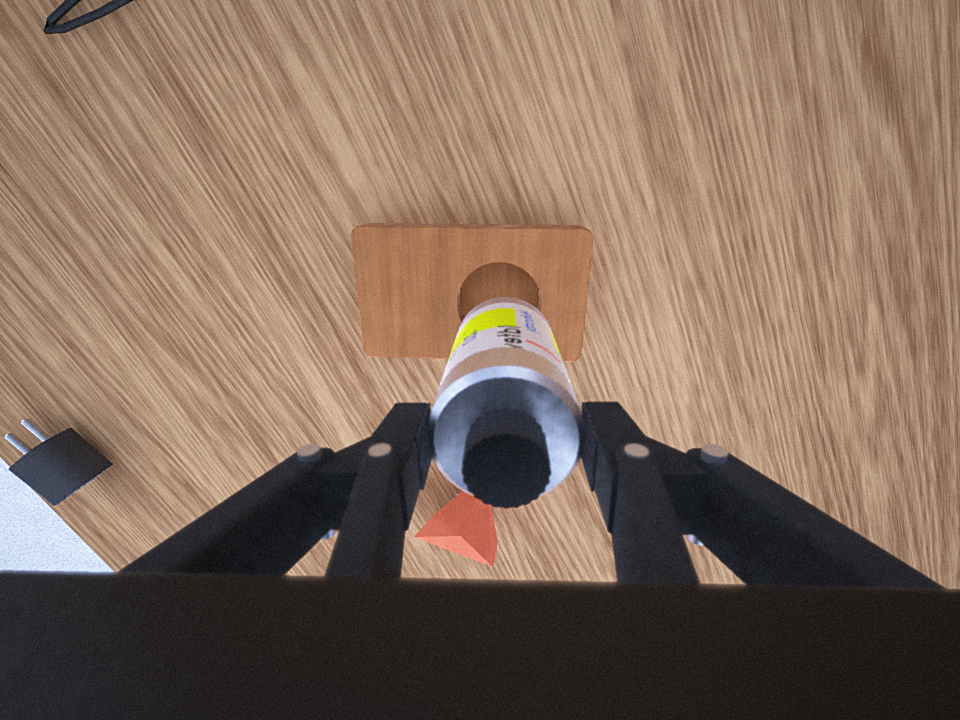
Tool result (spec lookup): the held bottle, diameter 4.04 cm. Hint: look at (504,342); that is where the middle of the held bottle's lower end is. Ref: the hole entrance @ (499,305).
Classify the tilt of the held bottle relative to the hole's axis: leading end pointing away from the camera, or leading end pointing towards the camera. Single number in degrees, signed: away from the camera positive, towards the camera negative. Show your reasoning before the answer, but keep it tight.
If it were straight, the held bottle would be seen about 19° from end-on
It's seen about 19° from end-on
Its tail end leans 19 - 19 = 0°
Final answer: 0
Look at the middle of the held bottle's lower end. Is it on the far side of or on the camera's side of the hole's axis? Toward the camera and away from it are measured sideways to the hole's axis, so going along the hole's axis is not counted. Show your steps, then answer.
Leading end at (504,342), hole at (499,305)
Gap along the axis ≈ 35.6 mm
Pushed straight in, it lands at (504,319)
Its miss has a component of 14.3 px away from the camera
Scale that way ≈ 1.93 px/mm
Offset = 14.3 / 1.93 = 7.4 mm
Final answer: far side
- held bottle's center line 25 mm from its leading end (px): (504,364)
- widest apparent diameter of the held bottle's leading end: 85 px
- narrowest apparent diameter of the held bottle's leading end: 80 px
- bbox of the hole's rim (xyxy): [457, 262, 541, 344]
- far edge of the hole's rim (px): (498,344)
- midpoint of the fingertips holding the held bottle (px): (505,426)
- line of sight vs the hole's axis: 14 degrees
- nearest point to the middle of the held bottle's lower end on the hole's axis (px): (498,325)
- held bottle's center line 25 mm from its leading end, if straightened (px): (504,364)
